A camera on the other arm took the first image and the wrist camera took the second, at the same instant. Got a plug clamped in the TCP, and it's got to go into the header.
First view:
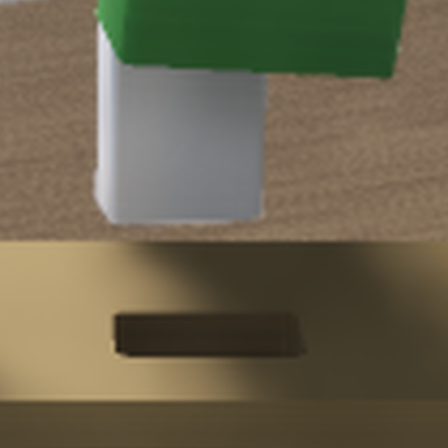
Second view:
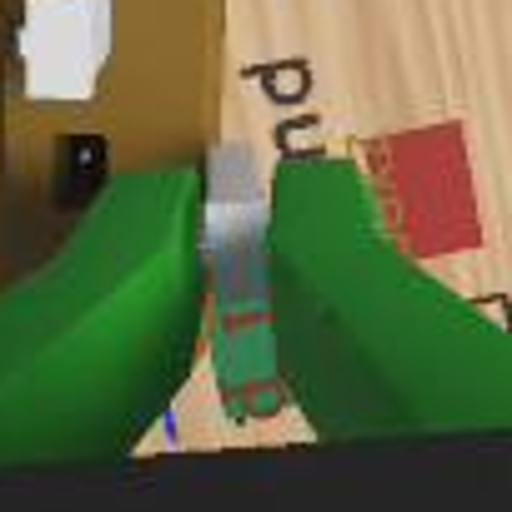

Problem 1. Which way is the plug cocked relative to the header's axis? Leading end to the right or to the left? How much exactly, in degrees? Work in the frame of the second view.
left, 3.2 degrees
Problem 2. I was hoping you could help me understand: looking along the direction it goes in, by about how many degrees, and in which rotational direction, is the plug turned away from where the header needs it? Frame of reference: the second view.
7.4° counterclockwise
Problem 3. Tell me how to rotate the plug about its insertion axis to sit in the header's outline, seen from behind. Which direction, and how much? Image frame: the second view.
Clockwise, 7.4 degrees
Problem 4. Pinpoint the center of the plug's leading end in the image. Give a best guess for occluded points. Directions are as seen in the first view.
(178, 212)
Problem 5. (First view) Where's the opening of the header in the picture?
(207, 333)
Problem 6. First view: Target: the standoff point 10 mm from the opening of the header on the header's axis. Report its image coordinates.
(212, 146)
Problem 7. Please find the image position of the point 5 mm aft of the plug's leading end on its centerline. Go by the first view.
(180, 128)
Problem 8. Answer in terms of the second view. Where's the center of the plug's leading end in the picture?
(233, 177)
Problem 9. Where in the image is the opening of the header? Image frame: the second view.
(80, 173)
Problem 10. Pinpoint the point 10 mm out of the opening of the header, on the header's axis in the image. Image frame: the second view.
(66, 199)
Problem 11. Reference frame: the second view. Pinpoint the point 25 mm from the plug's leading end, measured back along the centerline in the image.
(241, 250)
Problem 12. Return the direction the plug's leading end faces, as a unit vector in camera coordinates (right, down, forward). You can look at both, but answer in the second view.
[-0.18, -0.29, 0.94]
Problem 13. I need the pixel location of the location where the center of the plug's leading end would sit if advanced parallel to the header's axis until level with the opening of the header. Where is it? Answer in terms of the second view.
(233, 176)
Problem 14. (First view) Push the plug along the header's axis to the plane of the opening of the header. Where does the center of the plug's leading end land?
(178, 217)
